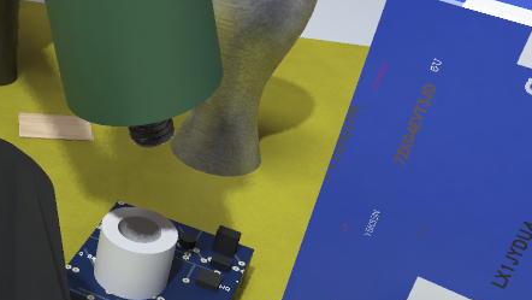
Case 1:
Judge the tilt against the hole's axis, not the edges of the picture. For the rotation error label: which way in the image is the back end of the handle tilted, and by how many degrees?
Left, 18°
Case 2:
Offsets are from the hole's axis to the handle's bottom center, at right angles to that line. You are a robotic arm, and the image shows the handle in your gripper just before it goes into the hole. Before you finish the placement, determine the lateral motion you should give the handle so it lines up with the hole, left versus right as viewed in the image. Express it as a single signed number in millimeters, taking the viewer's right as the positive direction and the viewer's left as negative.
+1.4 mm
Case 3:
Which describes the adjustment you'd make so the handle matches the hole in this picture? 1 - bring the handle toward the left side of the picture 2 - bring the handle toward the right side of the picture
2
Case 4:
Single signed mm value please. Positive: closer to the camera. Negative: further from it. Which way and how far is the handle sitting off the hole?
6.8
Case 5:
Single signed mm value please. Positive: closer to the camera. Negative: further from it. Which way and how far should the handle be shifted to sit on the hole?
-6.8
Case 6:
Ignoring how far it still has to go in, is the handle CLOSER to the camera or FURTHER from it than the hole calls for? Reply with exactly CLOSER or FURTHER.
CLOSER
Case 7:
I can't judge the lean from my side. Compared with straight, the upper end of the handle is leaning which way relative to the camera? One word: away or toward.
toward
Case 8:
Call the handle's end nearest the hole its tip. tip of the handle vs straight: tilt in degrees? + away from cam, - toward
+6°
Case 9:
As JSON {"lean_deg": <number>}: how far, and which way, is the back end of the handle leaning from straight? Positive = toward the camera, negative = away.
{"lean_deg": 6}
